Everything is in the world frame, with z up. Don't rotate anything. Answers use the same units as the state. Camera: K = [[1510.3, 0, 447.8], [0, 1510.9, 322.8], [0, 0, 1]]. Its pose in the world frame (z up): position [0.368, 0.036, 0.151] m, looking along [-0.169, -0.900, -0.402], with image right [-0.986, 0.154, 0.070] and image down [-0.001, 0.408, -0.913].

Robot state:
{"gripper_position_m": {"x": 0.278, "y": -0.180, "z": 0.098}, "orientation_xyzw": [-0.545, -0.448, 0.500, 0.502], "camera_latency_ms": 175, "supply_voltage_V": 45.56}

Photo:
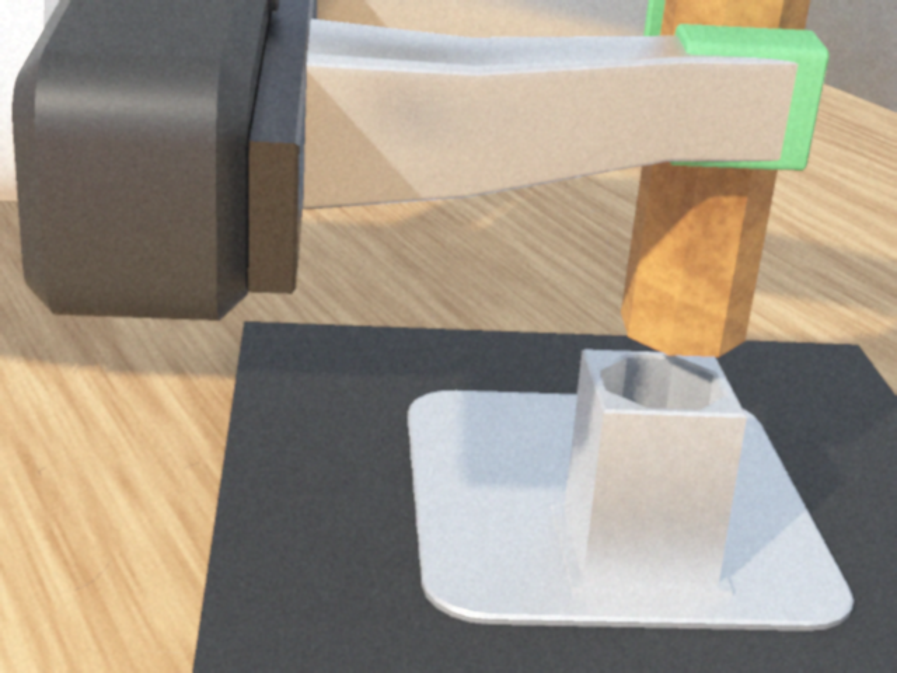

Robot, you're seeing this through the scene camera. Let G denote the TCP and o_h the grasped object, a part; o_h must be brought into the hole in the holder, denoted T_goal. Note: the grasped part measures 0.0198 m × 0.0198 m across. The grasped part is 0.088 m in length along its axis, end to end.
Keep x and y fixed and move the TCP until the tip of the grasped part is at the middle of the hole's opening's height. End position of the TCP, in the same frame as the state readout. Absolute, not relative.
{"x": 0.278, "y": -0.180, "z": 0.088}
